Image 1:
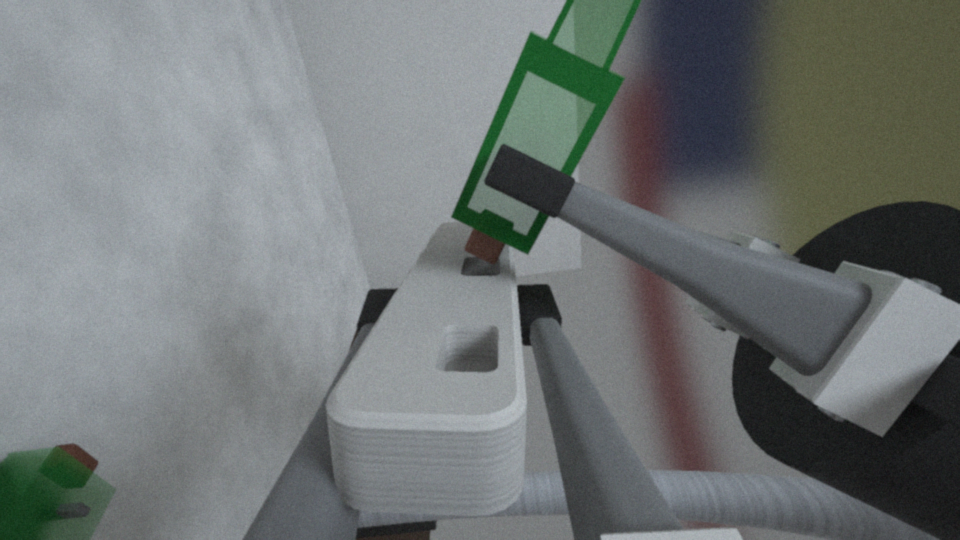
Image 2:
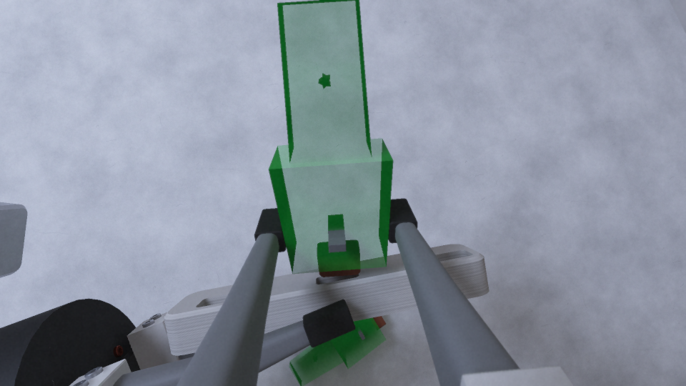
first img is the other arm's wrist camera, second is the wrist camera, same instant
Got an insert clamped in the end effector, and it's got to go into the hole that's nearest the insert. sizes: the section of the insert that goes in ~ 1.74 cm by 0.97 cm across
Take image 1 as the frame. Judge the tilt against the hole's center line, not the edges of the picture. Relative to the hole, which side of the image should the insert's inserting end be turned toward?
Right
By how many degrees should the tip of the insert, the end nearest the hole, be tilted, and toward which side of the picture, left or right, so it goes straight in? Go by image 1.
25° to the right
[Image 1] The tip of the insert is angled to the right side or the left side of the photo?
It is angled to the left side.
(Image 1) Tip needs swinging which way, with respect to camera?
Away from the camera.
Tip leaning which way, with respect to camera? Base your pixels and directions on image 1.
Toward the camera.
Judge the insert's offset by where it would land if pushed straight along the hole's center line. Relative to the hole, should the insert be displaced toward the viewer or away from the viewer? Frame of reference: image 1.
Toward the viewer
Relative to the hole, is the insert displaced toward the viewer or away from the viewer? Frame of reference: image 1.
Away from the viewer
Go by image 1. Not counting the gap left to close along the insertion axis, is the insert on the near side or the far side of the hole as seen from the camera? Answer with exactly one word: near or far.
far
